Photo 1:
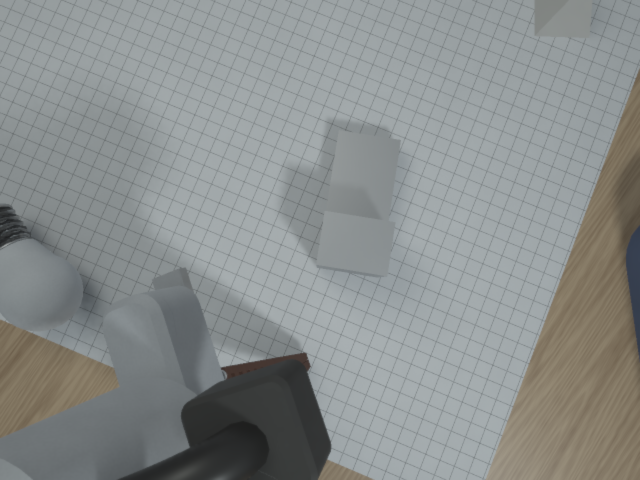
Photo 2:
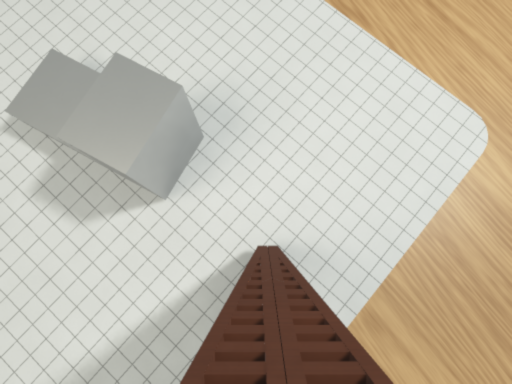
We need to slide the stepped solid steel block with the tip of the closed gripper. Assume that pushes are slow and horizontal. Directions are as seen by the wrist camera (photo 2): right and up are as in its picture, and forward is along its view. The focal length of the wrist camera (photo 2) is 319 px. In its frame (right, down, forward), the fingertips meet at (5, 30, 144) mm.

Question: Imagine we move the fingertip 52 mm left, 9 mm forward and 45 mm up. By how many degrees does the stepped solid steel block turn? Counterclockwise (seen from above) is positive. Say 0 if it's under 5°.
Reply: 0

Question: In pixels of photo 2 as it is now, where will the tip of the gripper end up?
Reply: (158, 160)
